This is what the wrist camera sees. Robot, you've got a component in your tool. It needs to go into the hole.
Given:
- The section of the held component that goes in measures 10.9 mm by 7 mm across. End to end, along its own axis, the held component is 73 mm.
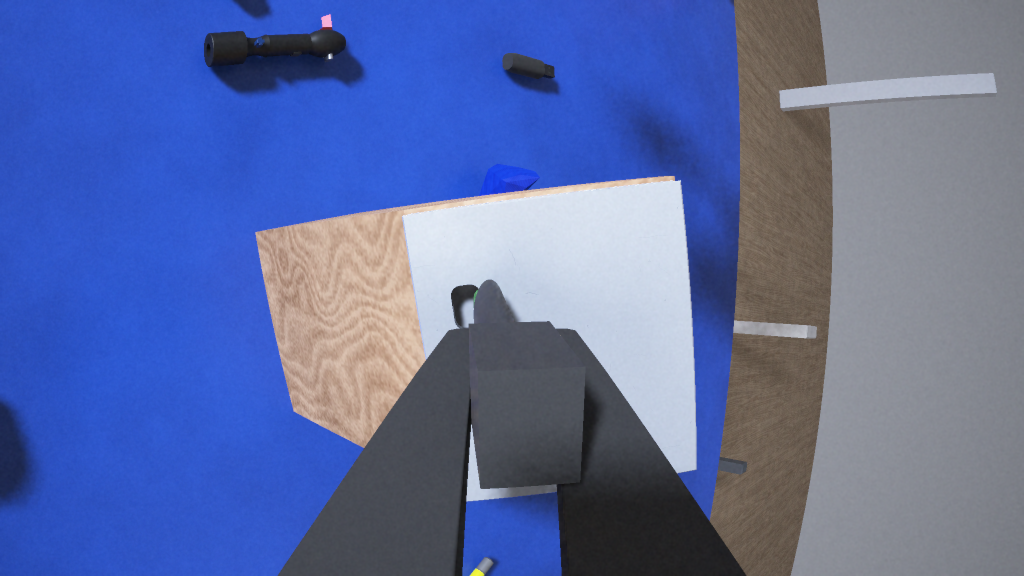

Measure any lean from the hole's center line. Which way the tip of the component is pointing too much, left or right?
It points too much to the left.

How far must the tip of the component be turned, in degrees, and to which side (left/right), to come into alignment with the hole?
7 degrees, right

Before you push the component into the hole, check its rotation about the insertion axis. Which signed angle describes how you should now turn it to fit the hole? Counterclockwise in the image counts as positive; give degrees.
+8°

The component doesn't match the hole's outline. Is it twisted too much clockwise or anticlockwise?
clockwise

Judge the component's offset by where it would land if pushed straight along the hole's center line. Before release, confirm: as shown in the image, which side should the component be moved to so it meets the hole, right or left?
Left
